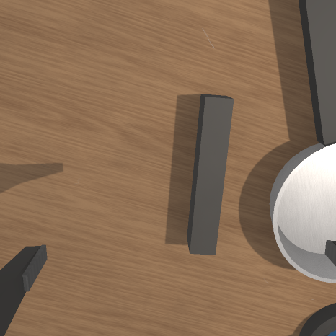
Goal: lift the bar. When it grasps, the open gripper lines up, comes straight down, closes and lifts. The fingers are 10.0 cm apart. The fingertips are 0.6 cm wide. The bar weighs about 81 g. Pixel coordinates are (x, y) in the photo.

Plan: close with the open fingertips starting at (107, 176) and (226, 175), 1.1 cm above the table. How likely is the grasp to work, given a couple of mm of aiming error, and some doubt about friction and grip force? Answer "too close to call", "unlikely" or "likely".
likely
